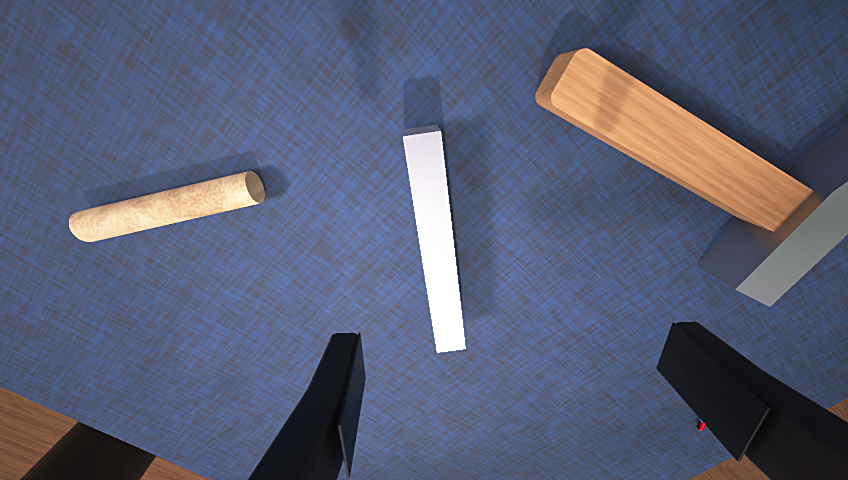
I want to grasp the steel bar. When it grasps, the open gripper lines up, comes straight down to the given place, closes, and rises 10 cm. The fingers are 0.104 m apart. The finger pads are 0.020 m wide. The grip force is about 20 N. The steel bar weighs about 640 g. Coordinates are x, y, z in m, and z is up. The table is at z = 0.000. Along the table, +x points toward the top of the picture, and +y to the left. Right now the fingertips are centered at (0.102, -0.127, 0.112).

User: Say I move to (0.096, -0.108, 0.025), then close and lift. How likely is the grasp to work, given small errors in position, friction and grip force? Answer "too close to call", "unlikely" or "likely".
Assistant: likely

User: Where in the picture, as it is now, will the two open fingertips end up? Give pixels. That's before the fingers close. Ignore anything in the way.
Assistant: (351, 255) and (528, 250)

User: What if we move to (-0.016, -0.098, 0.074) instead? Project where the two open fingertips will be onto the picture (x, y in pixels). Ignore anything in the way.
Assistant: (336, 464) and (512, 457)

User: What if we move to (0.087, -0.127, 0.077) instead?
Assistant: (376, 324) and (602, 317)

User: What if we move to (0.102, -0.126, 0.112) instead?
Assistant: (360, 356) and (660, 346)

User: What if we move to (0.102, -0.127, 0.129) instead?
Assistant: (355, 398) and (702, 385)
